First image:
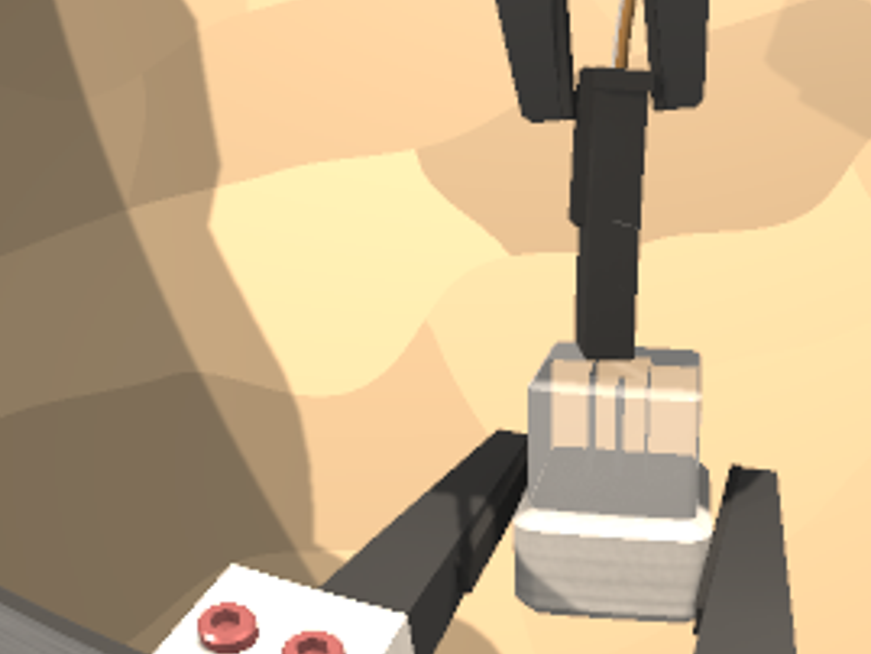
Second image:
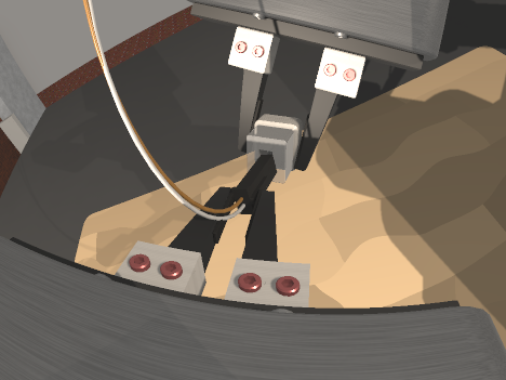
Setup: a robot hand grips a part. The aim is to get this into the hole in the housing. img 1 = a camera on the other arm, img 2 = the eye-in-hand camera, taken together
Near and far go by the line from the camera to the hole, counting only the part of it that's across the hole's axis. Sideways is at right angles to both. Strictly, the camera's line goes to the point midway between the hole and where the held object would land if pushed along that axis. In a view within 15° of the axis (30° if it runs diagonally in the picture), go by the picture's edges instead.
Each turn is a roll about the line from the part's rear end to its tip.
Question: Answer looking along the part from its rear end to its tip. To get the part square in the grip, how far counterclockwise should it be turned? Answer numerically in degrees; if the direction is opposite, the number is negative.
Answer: -13

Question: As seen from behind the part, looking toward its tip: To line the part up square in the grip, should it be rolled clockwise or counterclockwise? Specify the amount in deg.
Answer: clockwise, 13°

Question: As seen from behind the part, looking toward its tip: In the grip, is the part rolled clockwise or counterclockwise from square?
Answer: counterclockwise

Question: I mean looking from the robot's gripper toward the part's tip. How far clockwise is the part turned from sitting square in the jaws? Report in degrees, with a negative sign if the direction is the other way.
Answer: -13
